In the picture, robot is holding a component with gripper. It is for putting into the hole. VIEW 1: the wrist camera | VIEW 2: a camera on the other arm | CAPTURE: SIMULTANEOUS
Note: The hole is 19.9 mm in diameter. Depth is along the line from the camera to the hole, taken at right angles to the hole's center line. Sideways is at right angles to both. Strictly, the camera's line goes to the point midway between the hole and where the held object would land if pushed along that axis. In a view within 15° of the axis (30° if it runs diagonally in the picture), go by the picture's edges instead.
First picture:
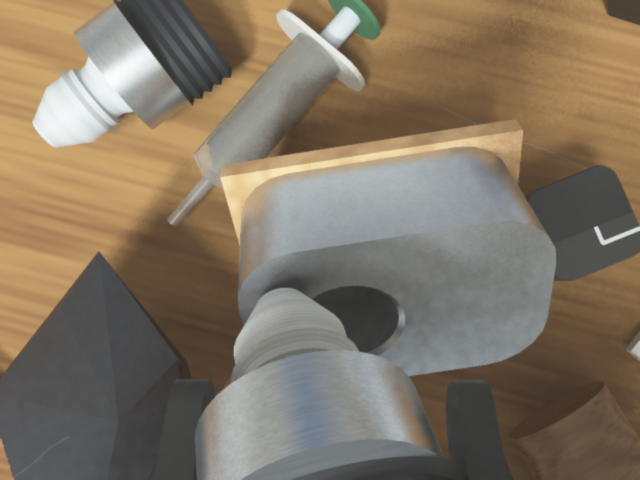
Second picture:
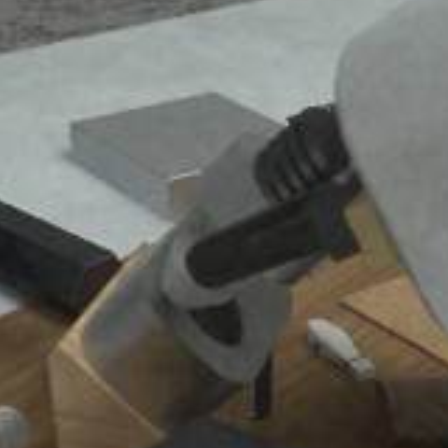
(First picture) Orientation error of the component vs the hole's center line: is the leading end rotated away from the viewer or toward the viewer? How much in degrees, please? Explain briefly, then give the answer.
If it were straight, the component would be seen about 45° from end-on
It's seen about 46° from end-on
Its tail end leans 46 - 45 = 1° away from the viewer, so its leading end points toward the viewer
=> toward, 1 degree
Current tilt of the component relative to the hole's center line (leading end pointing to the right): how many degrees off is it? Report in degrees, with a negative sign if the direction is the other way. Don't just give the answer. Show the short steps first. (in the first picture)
Leading end at (281, 306)
30 mm back along its center line: (316, 456)
If it were straight, that would be at (287, 460)
The difference has a component of 28.3 px to the right
At about 7.15 px/mm, that's 28.3 / 7.15 = 4.0 mm
Its tail end leans asin(4.0 / 30) = 8° that way, so its leading end points to the left
=> -8
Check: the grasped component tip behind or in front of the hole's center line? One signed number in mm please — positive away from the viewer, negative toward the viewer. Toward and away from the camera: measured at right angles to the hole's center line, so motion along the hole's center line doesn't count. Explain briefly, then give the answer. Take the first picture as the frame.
The first picture: leading end at (281, 306), hole at (349, 326)
The second picture: leading end at (176, 293), hole at (215, 310)
Let g be the gap along the axis, d the offset away from the first picture's camera, and s the offset to the right in the first picture
s ≈ -12.1 mm
In the first picture it looks -5.3 mm out along the axis: 0.74 g + 0.67 d + 0.05 s = -5.3
In the second picture it looks -9.1 mm across the axis (down is positive): 1.0 d - 0.09 s = -9.1
Solving: g = 2.9 mm, d = -10.2 mm
=> -10.2
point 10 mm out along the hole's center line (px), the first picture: (355, 367)
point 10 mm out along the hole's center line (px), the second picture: (241, 288)
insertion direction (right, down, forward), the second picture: [-0.68, 0.50, 0.54]
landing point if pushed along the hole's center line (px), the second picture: (169, 300)
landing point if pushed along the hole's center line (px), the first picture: (281, 295)
